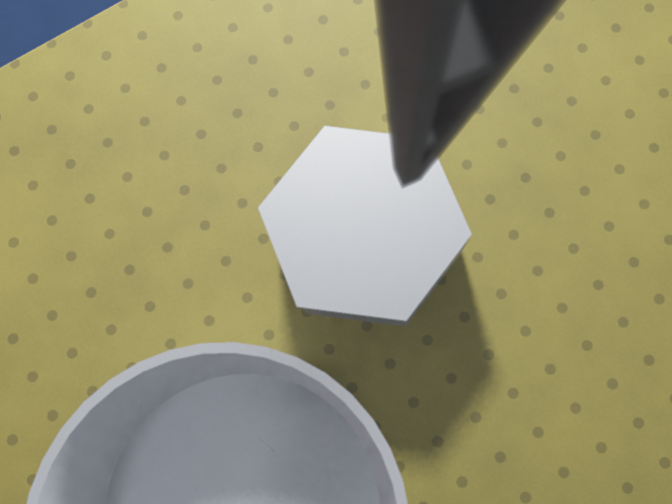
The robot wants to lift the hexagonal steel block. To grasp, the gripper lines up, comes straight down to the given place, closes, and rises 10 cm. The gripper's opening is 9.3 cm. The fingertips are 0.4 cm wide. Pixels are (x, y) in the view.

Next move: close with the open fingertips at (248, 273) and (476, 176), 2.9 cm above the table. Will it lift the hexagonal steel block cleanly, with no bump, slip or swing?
Yes
